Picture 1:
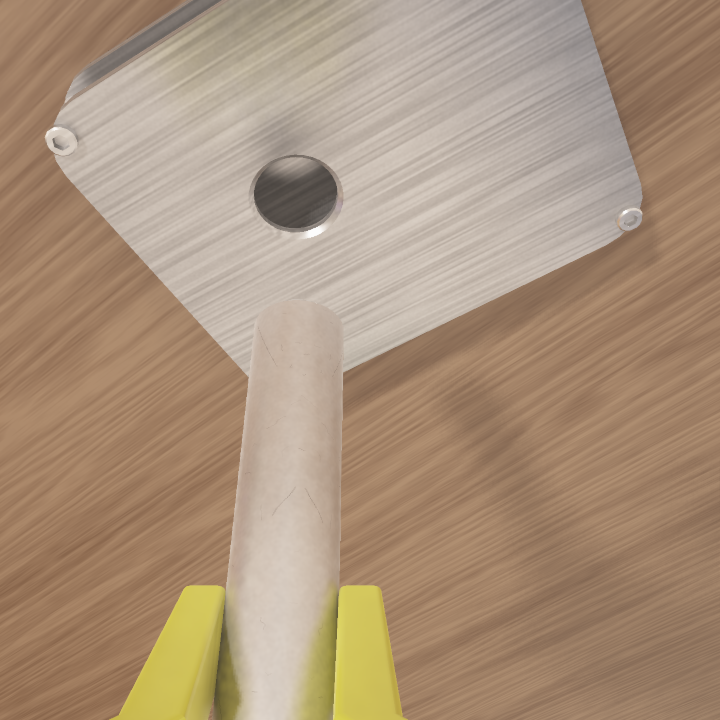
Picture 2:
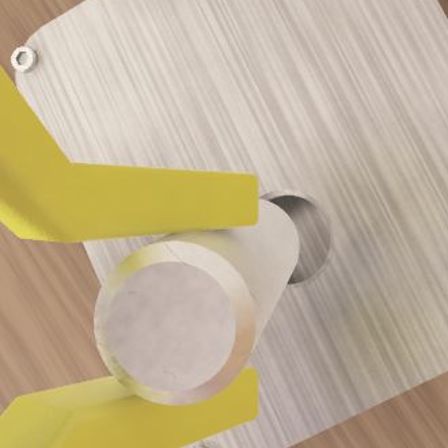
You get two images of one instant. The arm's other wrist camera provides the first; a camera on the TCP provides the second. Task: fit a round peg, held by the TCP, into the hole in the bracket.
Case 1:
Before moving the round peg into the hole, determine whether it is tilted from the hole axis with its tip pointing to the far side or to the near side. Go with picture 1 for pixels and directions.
Near side
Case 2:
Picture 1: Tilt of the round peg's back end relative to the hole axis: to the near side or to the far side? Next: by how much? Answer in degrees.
Far side, 11°
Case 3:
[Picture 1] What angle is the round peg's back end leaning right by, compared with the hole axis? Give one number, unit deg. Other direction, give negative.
-7
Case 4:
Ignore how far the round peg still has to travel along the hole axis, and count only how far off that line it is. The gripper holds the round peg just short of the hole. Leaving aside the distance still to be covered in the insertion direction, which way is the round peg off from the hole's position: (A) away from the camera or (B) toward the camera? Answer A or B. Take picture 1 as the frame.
A
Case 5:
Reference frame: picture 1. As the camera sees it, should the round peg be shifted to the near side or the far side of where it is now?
the near side
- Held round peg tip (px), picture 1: [299, 322]
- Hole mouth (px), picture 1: [296, 198]
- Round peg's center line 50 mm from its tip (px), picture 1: [285, 551]
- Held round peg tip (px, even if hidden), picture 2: [252, 245]
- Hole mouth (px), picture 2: [285, 239]
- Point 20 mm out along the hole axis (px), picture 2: [259, 237]
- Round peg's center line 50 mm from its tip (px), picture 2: [215, 282]
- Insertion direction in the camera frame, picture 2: [0.28, 0.11, 0.95]
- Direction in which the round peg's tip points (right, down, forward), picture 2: [0.09, 0.00, 1.00]
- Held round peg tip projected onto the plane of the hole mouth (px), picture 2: [307, 247]
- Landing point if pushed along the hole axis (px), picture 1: [290, 217]
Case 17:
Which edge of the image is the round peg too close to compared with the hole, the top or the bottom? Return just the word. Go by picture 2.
bottom
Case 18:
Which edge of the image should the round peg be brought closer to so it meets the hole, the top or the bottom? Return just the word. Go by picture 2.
top
